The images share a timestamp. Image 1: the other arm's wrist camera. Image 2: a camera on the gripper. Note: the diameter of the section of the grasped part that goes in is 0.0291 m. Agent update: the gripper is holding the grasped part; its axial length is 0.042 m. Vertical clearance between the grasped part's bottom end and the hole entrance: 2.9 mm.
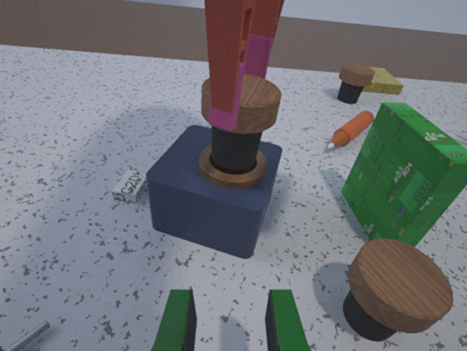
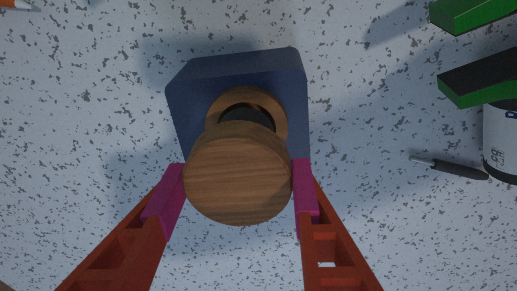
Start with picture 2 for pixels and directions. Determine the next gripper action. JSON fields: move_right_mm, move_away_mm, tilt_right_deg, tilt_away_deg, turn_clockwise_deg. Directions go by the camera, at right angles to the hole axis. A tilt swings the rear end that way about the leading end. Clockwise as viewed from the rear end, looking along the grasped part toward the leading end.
{"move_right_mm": 0.0, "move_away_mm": 0.0, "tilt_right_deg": 0, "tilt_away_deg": 0, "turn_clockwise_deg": 0}
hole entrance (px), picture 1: (233, 159)
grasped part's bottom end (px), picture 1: (233, 155)
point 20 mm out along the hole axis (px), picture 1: (236, 130)
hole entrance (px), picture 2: (246, 129)
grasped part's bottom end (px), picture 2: (245, 132)
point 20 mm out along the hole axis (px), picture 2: (242, 151)
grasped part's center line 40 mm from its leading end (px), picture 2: (237, 184)
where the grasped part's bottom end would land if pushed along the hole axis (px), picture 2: (246, 129)
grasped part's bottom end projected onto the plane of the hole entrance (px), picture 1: (233, 159)
